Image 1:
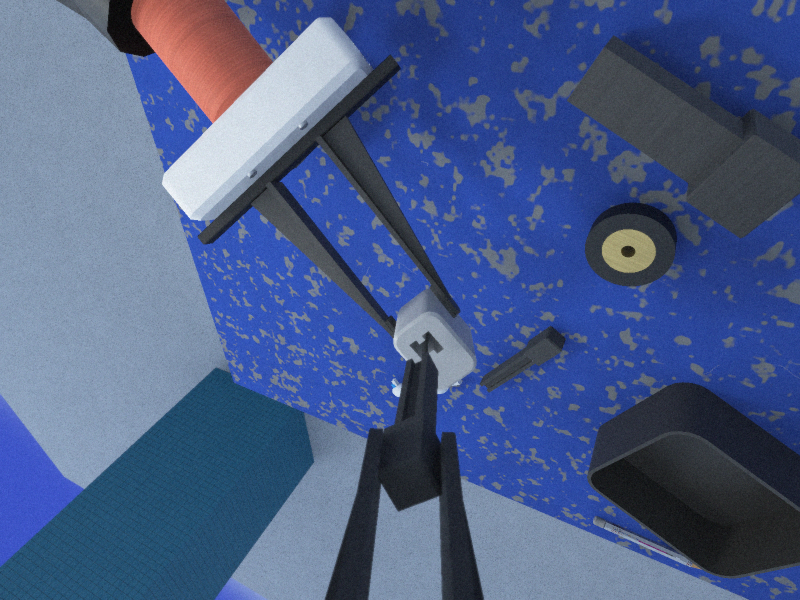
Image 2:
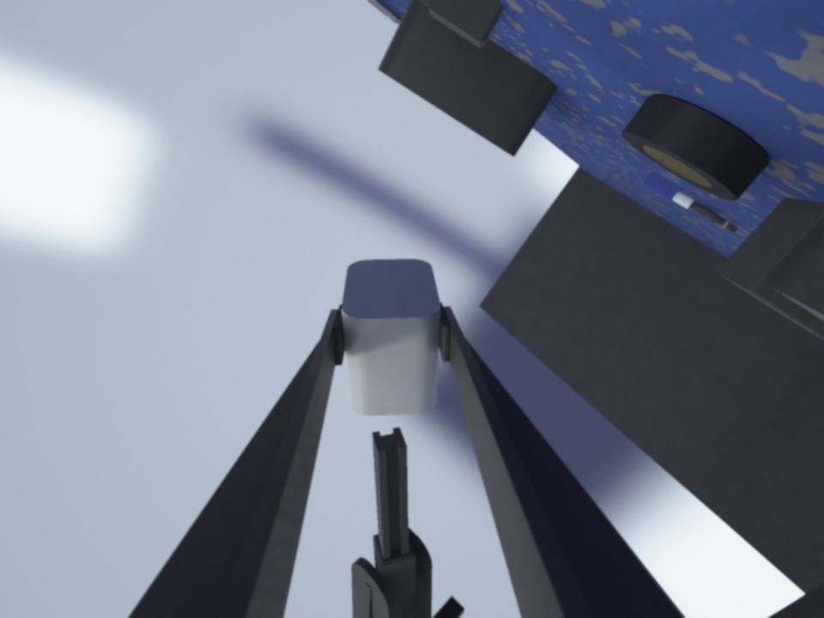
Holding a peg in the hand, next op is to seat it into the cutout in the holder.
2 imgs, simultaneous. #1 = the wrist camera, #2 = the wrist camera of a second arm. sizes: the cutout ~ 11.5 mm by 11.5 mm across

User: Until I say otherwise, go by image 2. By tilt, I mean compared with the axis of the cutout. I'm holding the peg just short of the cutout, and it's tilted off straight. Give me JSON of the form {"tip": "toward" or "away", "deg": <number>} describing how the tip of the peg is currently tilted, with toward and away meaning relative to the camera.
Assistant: {"tip": "away", "deg": 3.4}
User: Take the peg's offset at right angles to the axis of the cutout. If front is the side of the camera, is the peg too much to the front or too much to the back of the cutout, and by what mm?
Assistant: Too much to the front, 2 mm.
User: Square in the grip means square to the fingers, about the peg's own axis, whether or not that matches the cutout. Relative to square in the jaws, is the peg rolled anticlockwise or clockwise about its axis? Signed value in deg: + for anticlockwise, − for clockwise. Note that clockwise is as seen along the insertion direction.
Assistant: +29.2
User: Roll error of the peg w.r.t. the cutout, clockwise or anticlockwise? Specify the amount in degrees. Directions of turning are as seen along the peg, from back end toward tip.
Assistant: Clockwise, 12.5°
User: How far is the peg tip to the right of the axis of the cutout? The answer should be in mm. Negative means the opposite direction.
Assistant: -1
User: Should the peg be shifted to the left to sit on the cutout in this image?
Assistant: No
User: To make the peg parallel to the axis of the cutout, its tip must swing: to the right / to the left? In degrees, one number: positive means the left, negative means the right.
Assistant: -0.5
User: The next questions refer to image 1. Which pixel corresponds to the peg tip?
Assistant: (422, 365)
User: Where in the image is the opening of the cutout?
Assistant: (426, 347)
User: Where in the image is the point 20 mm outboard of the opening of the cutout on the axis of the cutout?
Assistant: (426, 366)
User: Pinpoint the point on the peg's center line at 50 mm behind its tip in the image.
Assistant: (415, 427)
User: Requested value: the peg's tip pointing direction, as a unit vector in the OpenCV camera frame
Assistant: [0.08, -0.28, 0.96]
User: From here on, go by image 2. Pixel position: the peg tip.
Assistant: (389, 439)
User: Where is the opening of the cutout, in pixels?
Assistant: (389, 388)
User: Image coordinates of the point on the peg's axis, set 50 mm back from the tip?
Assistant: (393, 535)
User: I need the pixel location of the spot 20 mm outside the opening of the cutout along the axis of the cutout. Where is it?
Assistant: (391, 433)
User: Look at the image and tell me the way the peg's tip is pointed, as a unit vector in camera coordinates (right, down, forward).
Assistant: [-0.01, -0.89, -0.45]
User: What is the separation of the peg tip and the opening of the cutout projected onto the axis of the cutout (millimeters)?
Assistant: 21 mm
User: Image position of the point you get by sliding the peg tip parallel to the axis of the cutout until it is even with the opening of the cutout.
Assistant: (387, 392)
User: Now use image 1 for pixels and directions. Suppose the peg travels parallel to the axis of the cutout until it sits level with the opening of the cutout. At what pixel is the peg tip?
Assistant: (423, 345)
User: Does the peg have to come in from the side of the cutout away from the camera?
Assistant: No
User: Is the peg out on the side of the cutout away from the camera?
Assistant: No
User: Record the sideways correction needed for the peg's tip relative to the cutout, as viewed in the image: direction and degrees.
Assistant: Left, 1.8°
